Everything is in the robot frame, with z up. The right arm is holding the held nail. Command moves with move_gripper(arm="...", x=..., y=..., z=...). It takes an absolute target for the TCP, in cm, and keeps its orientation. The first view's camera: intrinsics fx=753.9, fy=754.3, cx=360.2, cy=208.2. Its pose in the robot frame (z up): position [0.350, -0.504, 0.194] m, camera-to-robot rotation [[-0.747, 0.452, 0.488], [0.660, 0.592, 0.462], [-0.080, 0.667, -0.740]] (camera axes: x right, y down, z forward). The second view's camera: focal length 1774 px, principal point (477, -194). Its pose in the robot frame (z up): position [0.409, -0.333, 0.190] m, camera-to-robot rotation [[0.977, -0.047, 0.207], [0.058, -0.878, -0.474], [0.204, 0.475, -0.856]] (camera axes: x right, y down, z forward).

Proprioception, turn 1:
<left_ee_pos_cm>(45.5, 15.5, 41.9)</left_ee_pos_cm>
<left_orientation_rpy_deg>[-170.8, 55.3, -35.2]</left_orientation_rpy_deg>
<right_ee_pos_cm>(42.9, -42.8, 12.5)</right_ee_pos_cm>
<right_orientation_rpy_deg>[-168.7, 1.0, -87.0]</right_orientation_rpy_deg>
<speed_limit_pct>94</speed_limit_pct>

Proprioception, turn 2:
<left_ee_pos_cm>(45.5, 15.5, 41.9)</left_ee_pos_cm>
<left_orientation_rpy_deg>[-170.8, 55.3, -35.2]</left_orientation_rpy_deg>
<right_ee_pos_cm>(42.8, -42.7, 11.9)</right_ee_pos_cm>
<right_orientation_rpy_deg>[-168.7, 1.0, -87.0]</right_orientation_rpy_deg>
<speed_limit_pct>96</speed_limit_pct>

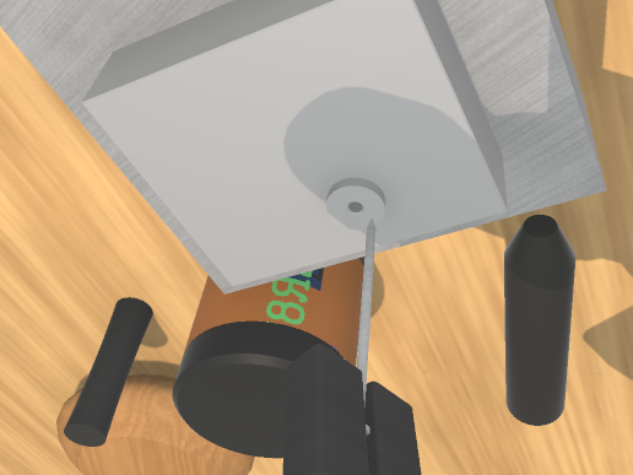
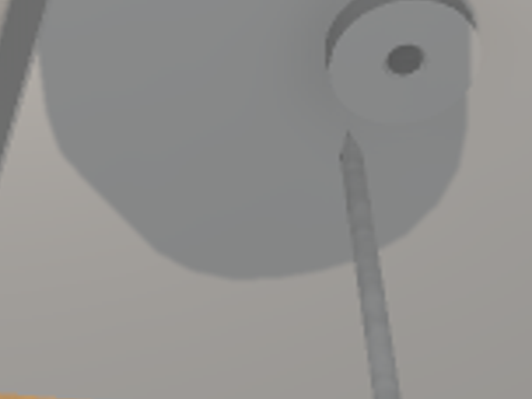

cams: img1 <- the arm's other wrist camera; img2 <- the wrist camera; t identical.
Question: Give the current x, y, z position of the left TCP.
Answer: (45.5, 15.5, 41.9)
